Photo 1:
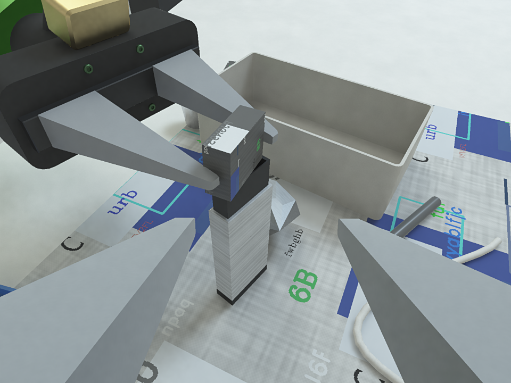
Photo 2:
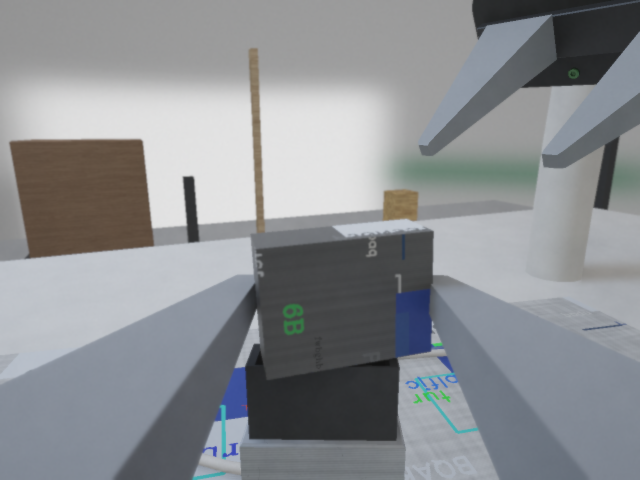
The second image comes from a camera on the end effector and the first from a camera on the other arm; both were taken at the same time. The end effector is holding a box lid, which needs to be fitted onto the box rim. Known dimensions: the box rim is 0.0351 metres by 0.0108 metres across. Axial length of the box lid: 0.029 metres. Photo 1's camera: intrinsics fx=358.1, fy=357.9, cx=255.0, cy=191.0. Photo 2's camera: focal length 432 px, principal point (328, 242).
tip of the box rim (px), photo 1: (241, 171)
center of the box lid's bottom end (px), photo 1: (235, 174)
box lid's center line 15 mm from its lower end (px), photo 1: (235, 151)
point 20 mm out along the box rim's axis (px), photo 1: (241, 140)
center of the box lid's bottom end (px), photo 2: (344, 351)
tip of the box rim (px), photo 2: (322, 354)
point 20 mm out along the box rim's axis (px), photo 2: (322, 275)
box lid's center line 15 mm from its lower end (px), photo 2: (342, 292)
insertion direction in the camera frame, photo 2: [0.00, 0.97, 0.25]
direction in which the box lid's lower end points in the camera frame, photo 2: [0.04, 0.97, 0.25]
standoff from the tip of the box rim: 0.9 mm
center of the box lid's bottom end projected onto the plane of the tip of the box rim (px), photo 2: (344, 354)
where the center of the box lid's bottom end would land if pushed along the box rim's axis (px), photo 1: (235, 175)
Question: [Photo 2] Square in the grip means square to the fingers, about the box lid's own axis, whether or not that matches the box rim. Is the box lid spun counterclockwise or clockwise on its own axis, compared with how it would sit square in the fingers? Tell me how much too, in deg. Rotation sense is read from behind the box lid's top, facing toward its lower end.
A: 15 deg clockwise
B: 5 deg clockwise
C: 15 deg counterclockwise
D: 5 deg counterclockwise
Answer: C
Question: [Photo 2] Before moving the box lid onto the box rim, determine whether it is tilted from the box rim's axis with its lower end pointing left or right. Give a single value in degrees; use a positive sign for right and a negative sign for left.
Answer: +2
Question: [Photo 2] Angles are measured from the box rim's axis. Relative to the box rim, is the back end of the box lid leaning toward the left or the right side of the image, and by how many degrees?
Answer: Toward the left side, 2 degrees
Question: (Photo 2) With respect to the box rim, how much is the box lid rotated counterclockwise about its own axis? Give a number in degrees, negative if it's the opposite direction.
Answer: +15
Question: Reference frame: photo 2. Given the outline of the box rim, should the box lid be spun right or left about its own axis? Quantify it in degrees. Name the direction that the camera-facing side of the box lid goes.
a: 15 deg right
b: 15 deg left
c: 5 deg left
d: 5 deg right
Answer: b
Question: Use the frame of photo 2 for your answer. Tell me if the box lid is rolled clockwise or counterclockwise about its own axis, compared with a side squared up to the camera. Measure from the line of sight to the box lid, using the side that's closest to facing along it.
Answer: counterclockwise
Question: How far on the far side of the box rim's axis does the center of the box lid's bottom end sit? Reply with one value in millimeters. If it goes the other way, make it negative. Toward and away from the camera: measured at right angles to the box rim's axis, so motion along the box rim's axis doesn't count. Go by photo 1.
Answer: -3.7
